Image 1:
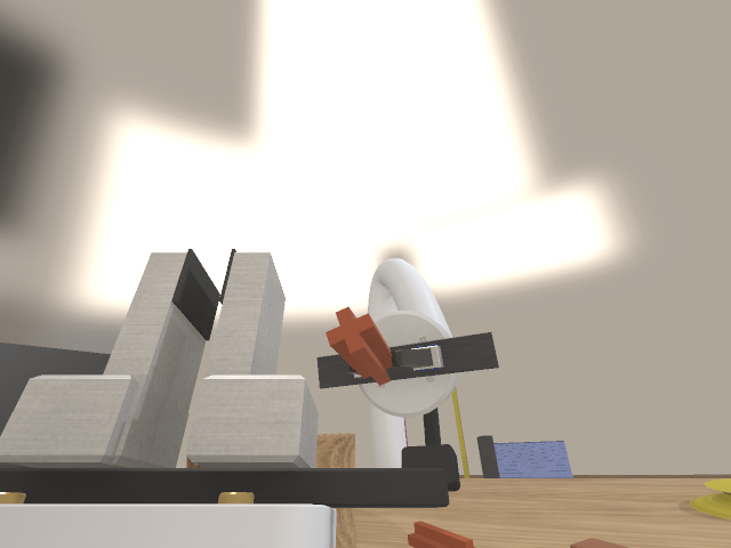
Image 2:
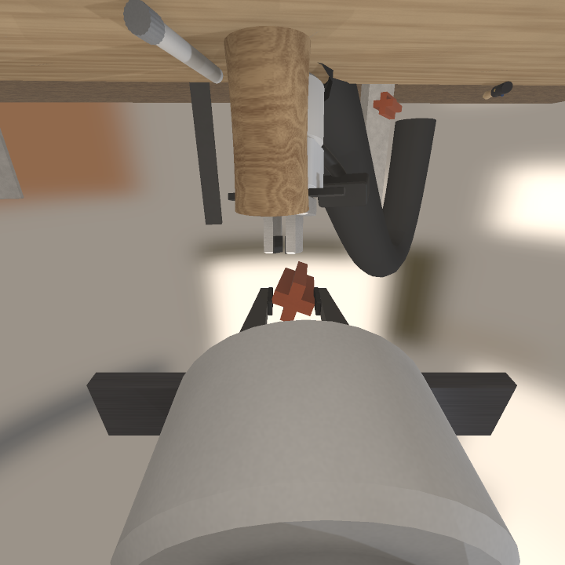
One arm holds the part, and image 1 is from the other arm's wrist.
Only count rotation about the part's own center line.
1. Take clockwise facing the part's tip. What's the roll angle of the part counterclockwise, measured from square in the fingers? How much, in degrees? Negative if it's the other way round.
18

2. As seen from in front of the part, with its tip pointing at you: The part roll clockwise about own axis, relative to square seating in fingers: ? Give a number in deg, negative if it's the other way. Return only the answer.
-18

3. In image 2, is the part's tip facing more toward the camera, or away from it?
Away

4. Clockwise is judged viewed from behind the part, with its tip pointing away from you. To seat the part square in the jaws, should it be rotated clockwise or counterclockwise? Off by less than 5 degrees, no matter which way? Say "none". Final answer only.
Counterclockwise
